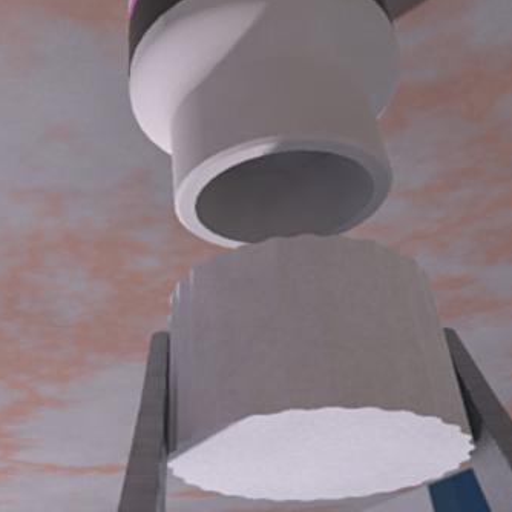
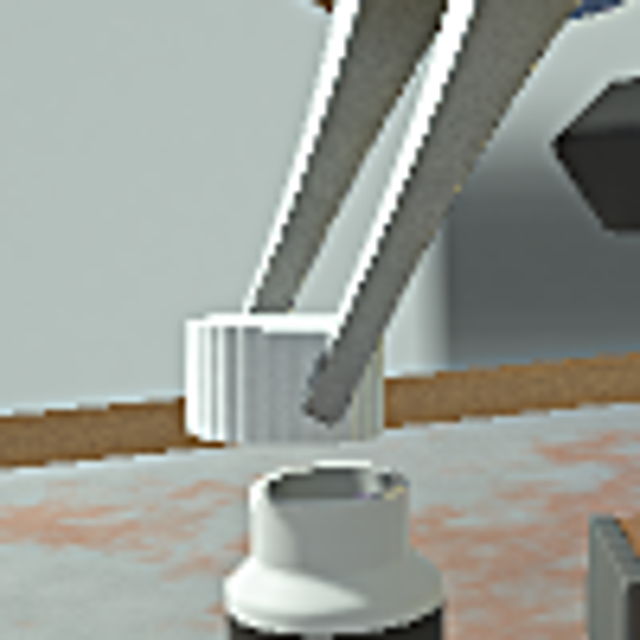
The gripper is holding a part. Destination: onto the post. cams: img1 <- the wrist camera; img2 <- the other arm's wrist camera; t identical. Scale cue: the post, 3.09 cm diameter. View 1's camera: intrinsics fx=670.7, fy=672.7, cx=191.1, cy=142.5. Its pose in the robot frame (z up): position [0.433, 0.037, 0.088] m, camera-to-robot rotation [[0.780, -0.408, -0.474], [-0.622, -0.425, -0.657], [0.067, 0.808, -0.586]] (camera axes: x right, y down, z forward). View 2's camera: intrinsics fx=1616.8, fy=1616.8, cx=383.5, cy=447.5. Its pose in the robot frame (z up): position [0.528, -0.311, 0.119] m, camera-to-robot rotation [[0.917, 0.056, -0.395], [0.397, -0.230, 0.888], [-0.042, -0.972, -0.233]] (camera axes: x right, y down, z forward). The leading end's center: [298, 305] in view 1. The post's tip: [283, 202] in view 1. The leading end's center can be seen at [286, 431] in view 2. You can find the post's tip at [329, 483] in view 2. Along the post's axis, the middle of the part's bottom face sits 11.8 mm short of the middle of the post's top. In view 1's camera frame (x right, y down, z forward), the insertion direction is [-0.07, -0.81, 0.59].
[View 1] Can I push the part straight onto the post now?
Not yet. Swing the part's tail end 2° right and 6° to the far side, pivoting on its leading end. Shift the part 9 mm to the near side. Then push it straight on.
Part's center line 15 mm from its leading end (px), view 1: [311, 413]
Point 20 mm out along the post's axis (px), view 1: [307, 340]
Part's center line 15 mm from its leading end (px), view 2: [286, 353]
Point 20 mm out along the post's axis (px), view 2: [324, 382]
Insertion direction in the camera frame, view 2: [0.04, 0.97, 0.23]
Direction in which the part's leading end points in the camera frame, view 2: [-0.01, 0.99, 0.14]
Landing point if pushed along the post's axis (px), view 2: [289, 491]
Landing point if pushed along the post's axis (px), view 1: [286, 232]
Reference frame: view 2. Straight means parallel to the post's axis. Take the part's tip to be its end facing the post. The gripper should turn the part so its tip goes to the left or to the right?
So the tip goes to the right.
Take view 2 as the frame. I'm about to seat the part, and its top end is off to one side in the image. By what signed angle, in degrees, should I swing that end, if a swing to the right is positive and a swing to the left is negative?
-3°
